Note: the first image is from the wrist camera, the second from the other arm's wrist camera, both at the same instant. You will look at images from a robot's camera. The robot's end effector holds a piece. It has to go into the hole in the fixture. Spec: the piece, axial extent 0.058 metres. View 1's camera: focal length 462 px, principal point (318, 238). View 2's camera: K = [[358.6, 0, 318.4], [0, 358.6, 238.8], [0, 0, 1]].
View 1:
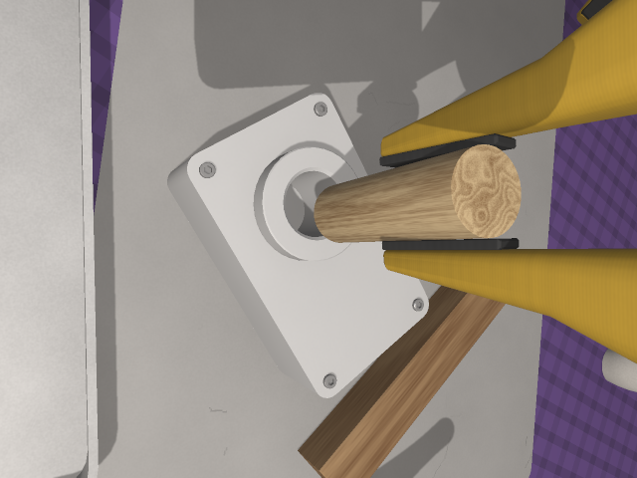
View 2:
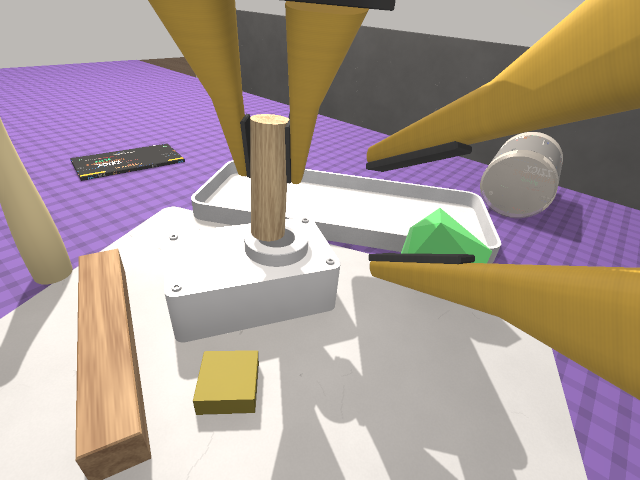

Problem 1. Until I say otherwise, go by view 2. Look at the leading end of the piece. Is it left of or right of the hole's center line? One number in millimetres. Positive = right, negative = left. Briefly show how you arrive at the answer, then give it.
Tip at (268, 232), hole at (276, 235)
Gap along the axis ≈ 4.8 mm
Pushed straight in, it lands at (268, 240)
Its miss has a component of 8.6 px left
Scale that way ≈ 1.87 px/mm
Offset = 8.6 / 1.87 = 4.6 mm
Final answer: -4.6
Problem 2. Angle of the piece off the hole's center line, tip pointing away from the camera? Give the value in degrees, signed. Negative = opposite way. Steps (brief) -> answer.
Tip at (268, 232)
50 mm back along its center line: (270, 137)
If it were straight, that would be at (266, 139)
The difference has a component of 1.5 px farther from the camera
At about 0.74 px/mm, that's 1.5 / 0.74 = 2.0 mm
Its tail end leans asin(2.0 / 50) = 2° that way, so its tip points closer to the camera
Final answer: -2
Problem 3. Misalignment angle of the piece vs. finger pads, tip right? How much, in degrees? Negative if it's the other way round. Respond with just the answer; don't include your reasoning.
0
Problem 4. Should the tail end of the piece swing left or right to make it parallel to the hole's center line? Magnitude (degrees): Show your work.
Tip at (268, 232)
50 mm back along its center line: (270, 137)
If it were straight, that would be at (266, 139)
The difference has a component of 3.1 px right
At about 2.24 px/mm, that's 3.1 / 2.24 = 1.4 mm
Its tail end leans asin(1.4 / 50) = 2° that way, so its tip points left
Final answer: 2 deg left
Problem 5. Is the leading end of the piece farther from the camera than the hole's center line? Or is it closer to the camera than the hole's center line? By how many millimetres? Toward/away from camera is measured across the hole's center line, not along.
4.2 mm closer
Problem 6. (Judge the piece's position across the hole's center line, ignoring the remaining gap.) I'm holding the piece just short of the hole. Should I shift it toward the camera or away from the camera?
I should shift it away from the camera.
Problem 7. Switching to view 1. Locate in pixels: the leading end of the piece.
(340, 213)
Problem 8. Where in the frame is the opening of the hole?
(316, 203)
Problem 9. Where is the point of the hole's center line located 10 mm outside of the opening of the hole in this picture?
(333, 201)
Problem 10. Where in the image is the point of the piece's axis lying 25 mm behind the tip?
(387, 206)
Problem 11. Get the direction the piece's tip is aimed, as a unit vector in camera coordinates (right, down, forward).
[-0.43, 0.02, 0.90]
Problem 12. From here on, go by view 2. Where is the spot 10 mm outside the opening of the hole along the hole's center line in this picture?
(276, 219)
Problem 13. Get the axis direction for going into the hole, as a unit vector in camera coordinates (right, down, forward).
[-0.07, 0.83, 0.56]
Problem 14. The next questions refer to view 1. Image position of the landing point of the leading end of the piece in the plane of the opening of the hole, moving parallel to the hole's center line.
(332, 214)
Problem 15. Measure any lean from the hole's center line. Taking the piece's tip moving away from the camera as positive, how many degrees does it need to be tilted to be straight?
-3°
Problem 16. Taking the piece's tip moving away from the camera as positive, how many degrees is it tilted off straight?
3°
